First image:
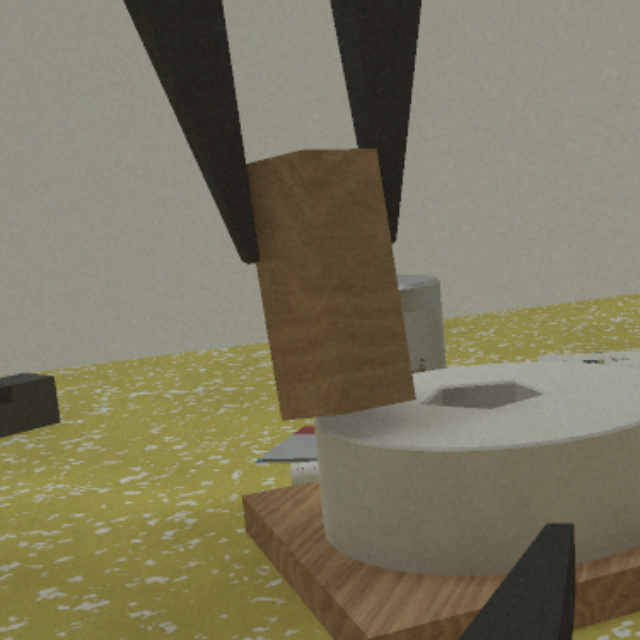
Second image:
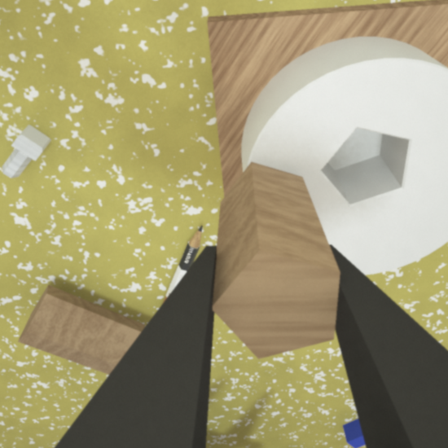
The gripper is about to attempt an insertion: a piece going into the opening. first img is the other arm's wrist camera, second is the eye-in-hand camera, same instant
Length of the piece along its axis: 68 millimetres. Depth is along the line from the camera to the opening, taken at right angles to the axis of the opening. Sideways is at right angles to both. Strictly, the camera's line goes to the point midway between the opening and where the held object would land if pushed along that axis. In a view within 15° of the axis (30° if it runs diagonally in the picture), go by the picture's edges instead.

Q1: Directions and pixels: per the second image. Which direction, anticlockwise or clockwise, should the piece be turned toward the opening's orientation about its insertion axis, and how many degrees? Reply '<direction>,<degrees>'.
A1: anticlockwise,3

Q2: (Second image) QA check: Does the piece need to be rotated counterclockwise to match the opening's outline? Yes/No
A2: Yes

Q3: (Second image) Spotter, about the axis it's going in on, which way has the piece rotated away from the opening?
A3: Clockwise

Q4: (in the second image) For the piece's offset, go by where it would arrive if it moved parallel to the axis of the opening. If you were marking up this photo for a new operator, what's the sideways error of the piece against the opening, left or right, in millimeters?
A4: Left, 44.2 mm

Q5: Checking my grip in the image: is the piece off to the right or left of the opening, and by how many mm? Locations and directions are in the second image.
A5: Left, 44.2 mm

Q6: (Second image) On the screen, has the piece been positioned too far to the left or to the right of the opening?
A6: It has been positioned too far to the left.

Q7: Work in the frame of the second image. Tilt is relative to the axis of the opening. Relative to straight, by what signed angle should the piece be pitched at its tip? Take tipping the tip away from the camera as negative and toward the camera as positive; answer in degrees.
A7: +10°

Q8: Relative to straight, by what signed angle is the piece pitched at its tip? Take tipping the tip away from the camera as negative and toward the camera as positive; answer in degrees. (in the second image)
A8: -10°

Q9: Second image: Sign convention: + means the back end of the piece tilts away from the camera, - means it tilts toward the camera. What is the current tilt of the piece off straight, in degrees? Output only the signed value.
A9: -10
